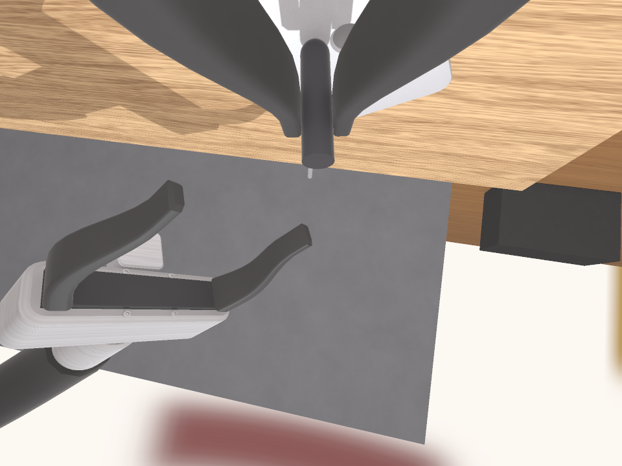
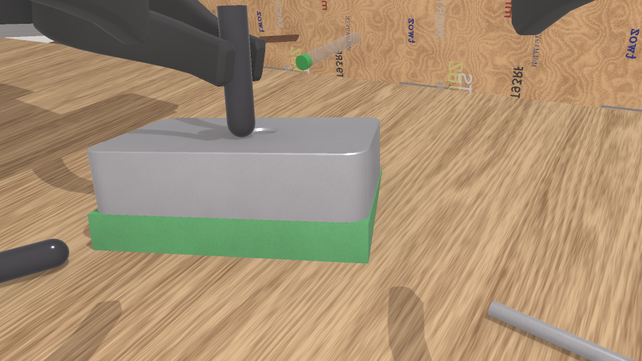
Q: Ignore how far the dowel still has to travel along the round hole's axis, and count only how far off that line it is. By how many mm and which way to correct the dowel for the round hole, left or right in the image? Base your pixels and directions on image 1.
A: 13 mm right
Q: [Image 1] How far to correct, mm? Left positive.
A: -13 mm
